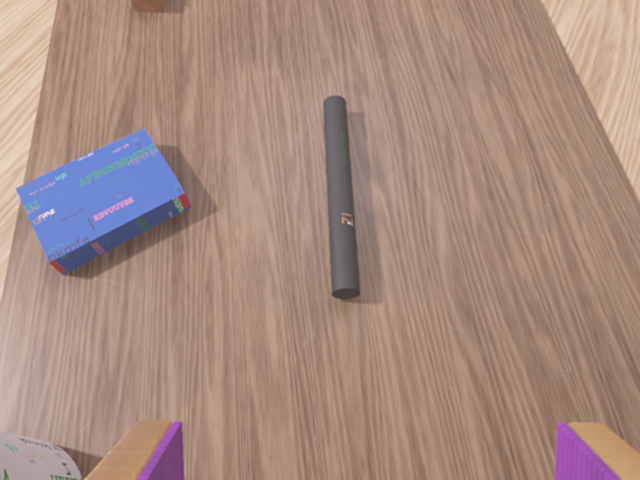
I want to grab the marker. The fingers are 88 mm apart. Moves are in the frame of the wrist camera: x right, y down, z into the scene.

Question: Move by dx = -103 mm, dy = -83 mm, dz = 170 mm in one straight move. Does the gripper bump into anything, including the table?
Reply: No.

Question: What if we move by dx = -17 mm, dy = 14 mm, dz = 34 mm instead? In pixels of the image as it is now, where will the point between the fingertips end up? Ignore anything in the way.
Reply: (300, 458)
